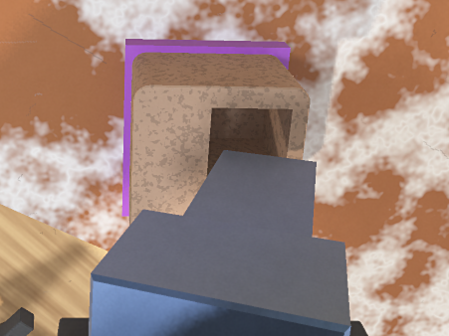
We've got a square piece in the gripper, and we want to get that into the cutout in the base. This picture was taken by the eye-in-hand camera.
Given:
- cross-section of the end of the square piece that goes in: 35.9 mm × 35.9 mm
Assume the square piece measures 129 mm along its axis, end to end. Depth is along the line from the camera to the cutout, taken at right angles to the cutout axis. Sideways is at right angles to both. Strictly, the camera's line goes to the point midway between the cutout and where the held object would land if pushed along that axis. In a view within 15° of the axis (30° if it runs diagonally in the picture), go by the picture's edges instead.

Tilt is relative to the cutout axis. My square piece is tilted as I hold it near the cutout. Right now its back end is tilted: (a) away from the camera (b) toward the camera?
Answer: b
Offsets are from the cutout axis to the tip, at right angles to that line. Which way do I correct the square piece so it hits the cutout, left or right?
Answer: right
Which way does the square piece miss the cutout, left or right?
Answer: left
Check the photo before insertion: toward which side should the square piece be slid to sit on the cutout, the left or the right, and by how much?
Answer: The right, 2.8 mm
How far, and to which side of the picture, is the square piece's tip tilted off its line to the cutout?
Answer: 13° to the right
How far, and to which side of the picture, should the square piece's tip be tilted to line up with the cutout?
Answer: 13° to the left
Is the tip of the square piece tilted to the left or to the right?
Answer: The tip is tilted to the right.
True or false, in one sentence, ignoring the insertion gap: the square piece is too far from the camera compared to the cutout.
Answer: True, it is too far from the camera.
